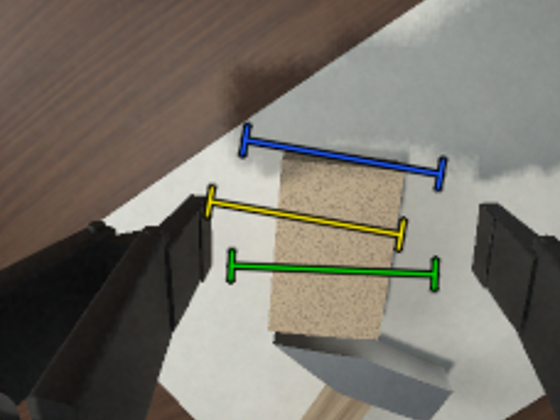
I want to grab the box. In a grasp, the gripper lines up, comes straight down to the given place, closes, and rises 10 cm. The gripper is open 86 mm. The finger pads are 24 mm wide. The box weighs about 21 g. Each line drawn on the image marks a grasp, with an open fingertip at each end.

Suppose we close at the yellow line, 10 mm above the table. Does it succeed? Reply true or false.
true
